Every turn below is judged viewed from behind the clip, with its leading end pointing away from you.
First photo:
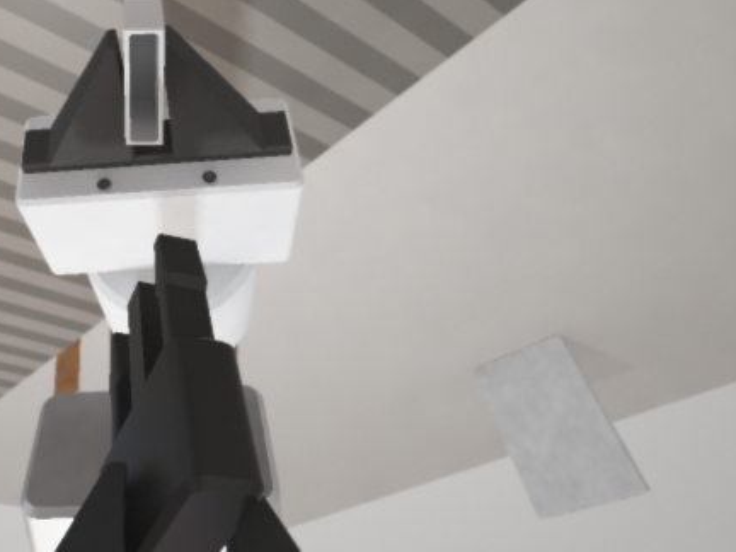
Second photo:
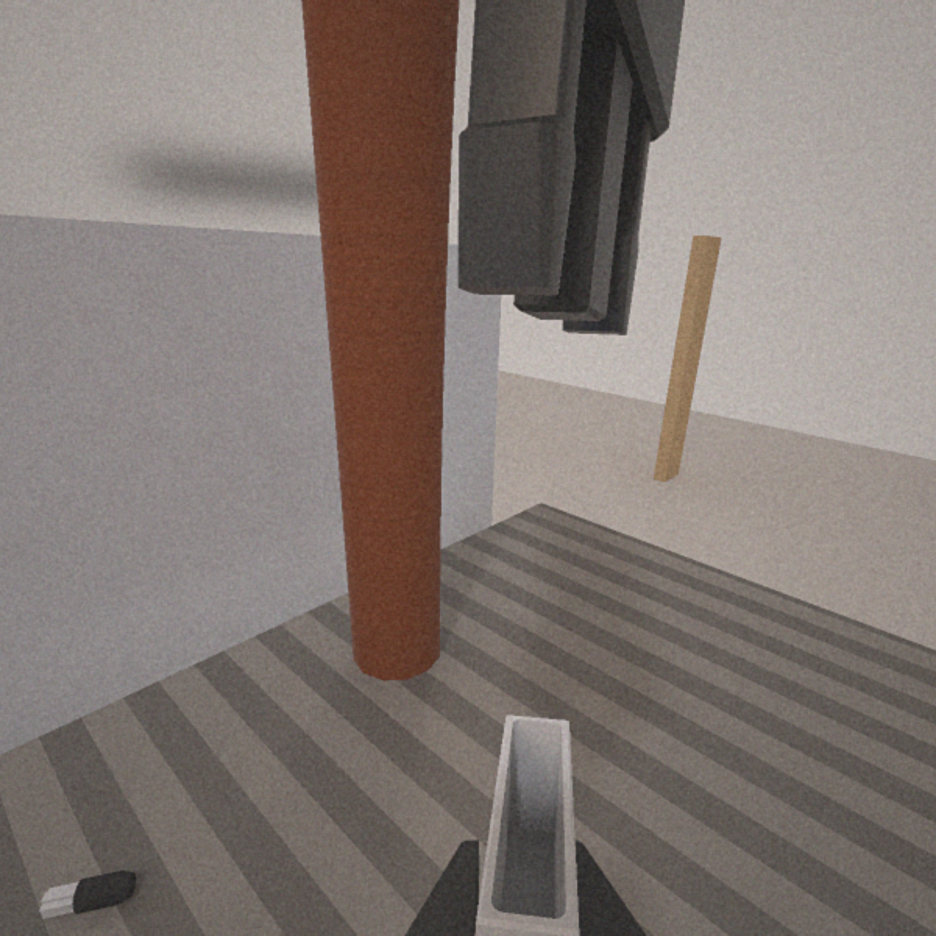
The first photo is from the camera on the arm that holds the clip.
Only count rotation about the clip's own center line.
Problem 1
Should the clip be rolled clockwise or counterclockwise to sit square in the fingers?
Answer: Counterclockwise
